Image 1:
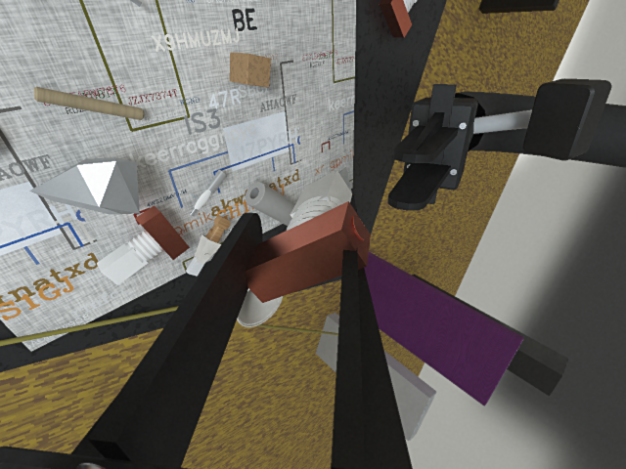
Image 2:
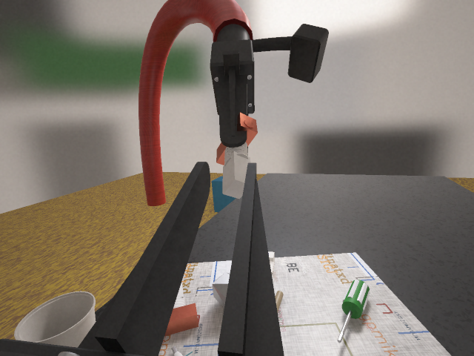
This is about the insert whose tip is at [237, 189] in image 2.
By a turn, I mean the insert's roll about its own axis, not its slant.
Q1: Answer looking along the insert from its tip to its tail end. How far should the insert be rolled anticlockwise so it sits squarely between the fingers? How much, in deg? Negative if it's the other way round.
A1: 32
